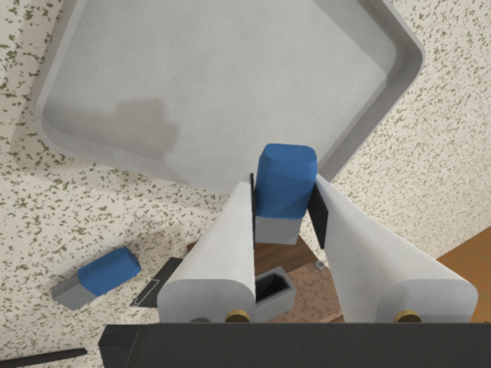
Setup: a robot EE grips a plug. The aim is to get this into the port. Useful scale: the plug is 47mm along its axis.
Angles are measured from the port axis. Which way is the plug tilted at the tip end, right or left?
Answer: Left
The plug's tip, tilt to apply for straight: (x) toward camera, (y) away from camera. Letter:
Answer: y
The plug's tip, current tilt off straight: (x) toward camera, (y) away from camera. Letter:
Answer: x
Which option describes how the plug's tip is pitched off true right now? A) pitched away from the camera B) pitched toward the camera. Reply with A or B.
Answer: B
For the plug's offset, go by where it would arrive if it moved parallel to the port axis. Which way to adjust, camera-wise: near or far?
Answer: Near.
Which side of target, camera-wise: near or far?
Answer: Far.
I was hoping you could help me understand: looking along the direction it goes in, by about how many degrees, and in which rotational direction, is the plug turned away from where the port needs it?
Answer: 26.6° clockwise
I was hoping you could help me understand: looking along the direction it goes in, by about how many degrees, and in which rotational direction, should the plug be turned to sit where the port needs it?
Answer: 26.6° counterclockwise
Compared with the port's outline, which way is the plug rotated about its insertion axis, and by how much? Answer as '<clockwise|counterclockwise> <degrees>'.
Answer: clockwise 26.6
